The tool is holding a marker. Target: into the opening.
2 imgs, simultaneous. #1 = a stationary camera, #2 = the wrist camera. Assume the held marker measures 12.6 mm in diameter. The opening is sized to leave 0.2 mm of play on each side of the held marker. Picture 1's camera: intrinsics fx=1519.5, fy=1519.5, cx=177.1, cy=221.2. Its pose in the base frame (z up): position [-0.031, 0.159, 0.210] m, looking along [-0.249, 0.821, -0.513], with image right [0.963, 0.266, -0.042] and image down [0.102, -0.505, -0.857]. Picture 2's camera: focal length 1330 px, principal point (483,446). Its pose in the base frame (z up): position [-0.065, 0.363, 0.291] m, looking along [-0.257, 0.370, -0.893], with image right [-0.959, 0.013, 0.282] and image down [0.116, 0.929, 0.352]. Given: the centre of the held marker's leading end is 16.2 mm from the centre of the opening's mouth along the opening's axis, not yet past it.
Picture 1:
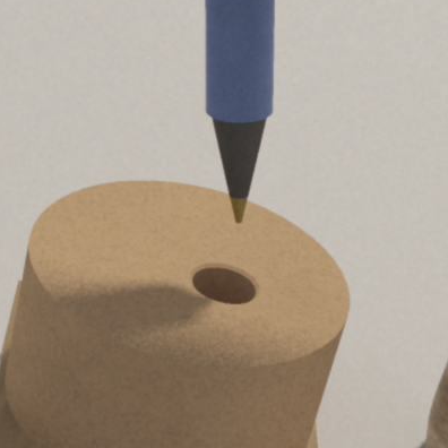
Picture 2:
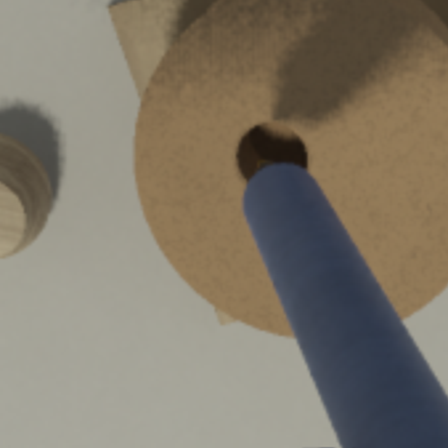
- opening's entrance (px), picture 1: (224,283)
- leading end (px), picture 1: (238,222)
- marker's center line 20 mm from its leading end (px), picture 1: (239,125)
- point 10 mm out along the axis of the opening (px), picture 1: (235,241)
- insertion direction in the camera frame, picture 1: [-0.20, 0.84, 0.51]
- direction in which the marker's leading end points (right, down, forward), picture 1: [0.01, 0.91, 0.42]
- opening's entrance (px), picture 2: (271,159)
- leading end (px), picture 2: (262,163)
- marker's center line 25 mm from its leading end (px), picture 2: (285,207)
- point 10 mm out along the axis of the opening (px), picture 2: (266,172)
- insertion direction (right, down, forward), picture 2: [-0.05, -0.42, 0.91]
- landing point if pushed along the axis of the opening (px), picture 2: (271,142)
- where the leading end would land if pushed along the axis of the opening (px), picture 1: (221,290)

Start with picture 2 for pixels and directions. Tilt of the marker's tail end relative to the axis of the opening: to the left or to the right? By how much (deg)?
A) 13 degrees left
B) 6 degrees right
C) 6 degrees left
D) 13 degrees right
D

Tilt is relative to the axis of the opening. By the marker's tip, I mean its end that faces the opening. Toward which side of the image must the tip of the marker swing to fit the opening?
Right

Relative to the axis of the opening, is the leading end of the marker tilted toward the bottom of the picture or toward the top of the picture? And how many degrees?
3 degrees up

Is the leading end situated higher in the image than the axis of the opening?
yes

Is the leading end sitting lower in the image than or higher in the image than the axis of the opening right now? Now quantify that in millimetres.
3.0 mm higher

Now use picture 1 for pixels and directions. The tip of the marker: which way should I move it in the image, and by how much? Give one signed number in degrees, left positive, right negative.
13°

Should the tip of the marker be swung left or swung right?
It should be swung left.

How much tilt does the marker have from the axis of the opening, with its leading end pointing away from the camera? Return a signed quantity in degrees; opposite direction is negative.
-5

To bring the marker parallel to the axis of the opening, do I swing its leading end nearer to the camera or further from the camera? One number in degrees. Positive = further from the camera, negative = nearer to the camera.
5
